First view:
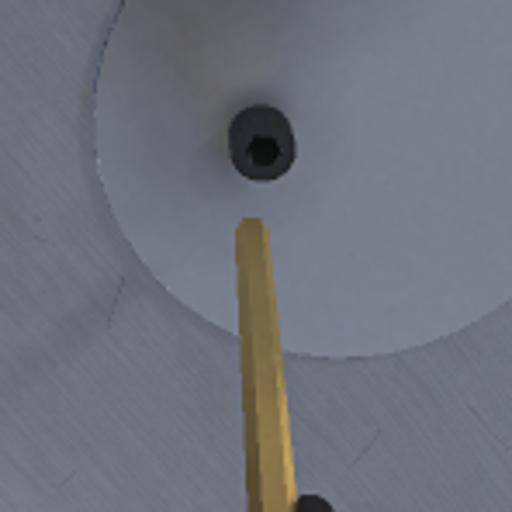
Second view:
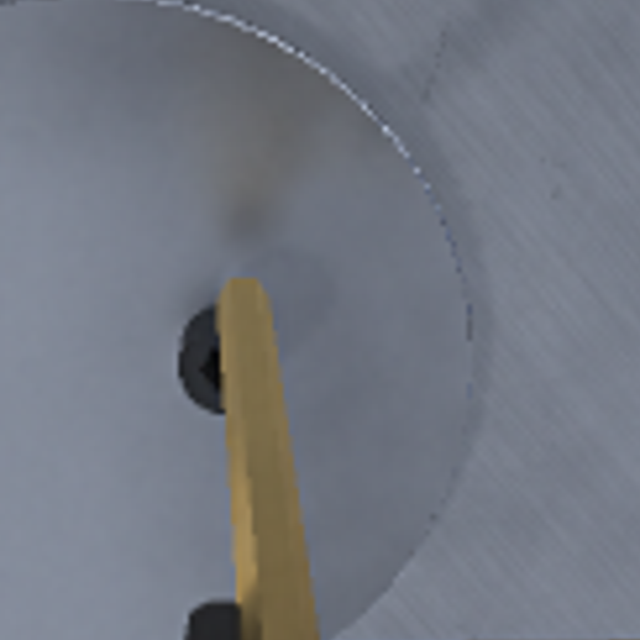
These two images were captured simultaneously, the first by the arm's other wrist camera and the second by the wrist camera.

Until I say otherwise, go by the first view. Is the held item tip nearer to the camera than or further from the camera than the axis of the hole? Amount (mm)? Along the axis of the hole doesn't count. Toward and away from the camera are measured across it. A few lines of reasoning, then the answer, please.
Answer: The first view: leading end at (251, 230), hole at (263, 151)
The second view: leading end at (242, 298), hole at (227, 370)
Let g be the gap along the axis, d the offset away from the first view's camera, and s the offset to the right in the first view
s ≈ -3.6 mm
In the first view it looks 10.9 mm out along the axis: 0.33 g + 0.94 d + 0.02 s = 10.9
In the second view it looks -6.9 mm out along the axis: 0.3 g - 0.93 d + 0.22 s = -6.9
Solving: g = 7.6 mm, d = 9.0 mm
Answer: further, 9.0 mm
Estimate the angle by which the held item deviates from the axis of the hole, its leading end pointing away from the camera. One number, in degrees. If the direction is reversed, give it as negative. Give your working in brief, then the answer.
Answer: Leading end at (251, 230)
50 mm back along its center line: (264, 396)
If it were straight, that would be at (275, 398)
The difference has a component of 4.3 px nearer to the camera
At about 7.76 px/mm, that's 4.3 / 7.76 = 0.6 mm
Its back end leans asin(0.6 / 50) = 1° that way, so its leading end points further from the camera
Answer: +1
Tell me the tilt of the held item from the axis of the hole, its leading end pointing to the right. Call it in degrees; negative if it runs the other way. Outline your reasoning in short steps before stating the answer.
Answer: Leading end at (251, 230)
50 mm back along its center line: (264, 396)
If it were straight, that would be at (275, 398)
The difference has a component of 10.5 px to the left
At about 8.88 px/mm, that's 10.5 / 8.88 = 1.2 mm
Its back end leans asin(1.2 / 50) = 1° that way, so its leading end points to the right
Answer: +1
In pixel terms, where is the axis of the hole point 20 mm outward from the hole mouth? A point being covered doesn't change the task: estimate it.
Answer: (272, 200)
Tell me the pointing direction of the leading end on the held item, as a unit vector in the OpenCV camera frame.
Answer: [0.06, -0.39, 0.92]
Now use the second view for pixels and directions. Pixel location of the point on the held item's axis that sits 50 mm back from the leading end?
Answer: (263, 485)
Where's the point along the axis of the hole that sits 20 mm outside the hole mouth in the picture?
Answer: (227, 436)
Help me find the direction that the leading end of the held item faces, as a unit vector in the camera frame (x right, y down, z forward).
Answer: [-0.02, -0.44, 0.90]
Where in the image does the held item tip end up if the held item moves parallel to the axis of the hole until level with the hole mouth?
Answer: (242, 277)
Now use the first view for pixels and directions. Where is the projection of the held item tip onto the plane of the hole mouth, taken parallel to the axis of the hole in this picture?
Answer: (248, 211)
